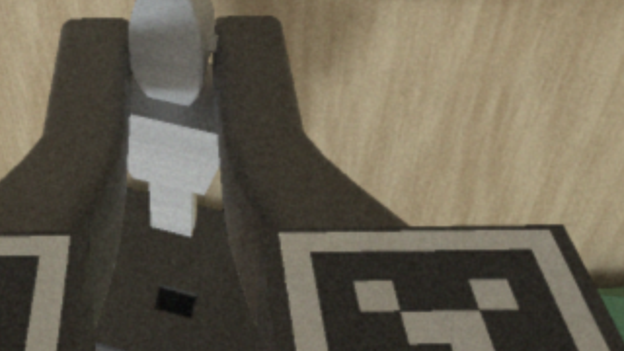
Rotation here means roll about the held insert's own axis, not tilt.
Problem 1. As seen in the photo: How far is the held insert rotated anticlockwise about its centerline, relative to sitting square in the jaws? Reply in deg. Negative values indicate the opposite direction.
-16

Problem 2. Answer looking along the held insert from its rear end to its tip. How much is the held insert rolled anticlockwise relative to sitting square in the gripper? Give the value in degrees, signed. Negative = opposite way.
-16

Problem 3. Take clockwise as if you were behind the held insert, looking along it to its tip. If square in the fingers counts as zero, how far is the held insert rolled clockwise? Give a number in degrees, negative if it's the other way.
16

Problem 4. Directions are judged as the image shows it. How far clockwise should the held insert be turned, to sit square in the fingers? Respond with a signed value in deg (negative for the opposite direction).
-16
